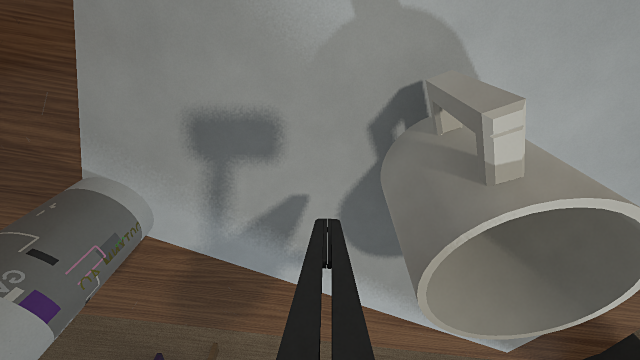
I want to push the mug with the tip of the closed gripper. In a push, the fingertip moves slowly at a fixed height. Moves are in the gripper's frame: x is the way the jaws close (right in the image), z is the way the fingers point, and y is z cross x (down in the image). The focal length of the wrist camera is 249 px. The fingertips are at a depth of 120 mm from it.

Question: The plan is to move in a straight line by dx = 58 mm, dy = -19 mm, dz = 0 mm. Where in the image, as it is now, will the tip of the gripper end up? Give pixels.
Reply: (461, 190)

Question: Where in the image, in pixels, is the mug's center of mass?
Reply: (466, 196)

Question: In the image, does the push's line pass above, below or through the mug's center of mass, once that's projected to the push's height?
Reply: Above it

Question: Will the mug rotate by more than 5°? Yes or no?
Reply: Yes

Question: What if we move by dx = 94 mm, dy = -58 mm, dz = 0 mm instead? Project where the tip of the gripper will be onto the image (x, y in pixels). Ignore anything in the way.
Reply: (601, 100)

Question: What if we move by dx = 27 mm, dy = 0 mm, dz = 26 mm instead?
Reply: (374, 192)

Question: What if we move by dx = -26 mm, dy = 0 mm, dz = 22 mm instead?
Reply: (281, 194)
